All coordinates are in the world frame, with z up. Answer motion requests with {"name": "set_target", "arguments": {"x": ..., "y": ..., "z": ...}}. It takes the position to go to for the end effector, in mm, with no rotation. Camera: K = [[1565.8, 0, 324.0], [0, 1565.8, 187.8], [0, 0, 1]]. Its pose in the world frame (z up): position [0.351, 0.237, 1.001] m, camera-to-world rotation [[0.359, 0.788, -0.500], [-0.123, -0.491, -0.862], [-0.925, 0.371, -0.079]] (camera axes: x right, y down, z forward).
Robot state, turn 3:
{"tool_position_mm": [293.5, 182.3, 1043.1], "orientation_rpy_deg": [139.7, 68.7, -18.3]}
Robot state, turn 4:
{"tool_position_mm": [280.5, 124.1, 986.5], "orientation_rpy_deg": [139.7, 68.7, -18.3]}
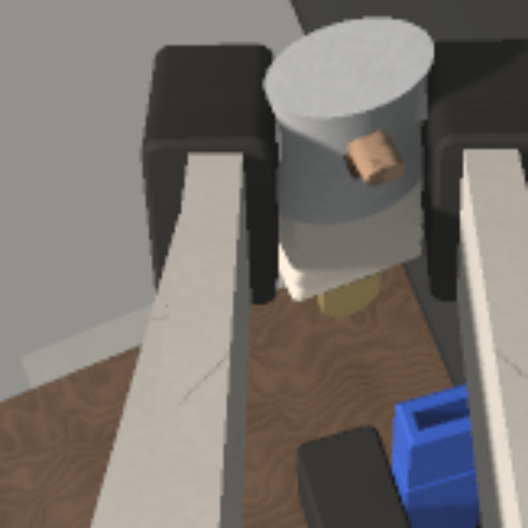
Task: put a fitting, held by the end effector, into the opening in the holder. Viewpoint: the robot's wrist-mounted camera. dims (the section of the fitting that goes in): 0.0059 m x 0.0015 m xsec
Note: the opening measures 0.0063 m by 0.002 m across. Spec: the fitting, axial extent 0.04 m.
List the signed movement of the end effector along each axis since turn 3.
[-13.0, -58.2, -56.6]

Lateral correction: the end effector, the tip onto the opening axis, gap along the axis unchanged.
{"name": "set_target", "arguments": {"x": 289.2, "y": 123.2, "z": 979.2}}

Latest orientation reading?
[139.7, 68.7, -18.3]
